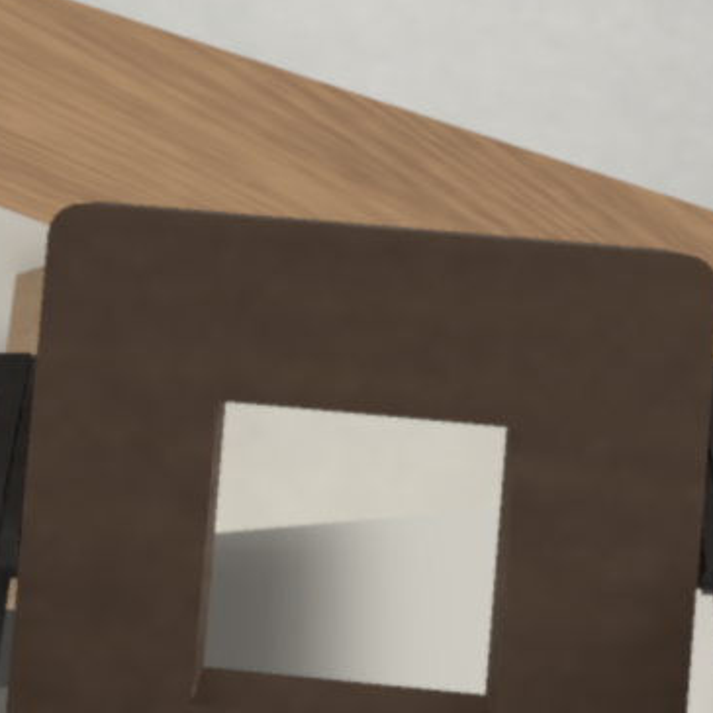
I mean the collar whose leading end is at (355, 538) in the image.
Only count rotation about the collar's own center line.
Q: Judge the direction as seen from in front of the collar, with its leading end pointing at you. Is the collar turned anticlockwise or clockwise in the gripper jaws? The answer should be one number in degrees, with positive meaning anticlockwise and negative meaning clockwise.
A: +4.5
